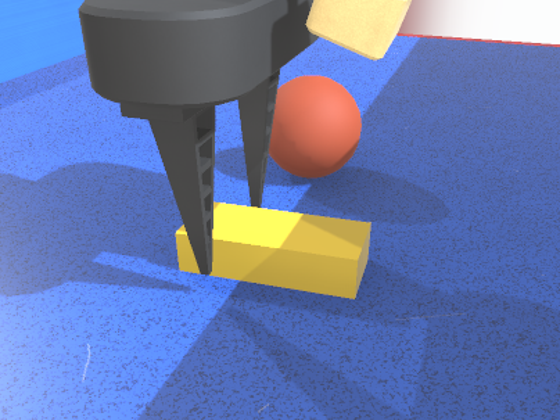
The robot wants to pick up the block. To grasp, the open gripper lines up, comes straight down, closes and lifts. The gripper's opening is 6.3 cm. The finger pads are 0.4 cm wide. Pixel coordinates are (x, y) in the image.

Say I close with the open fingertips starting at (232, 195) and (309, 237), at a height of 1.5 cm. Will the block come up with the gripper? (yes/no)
no
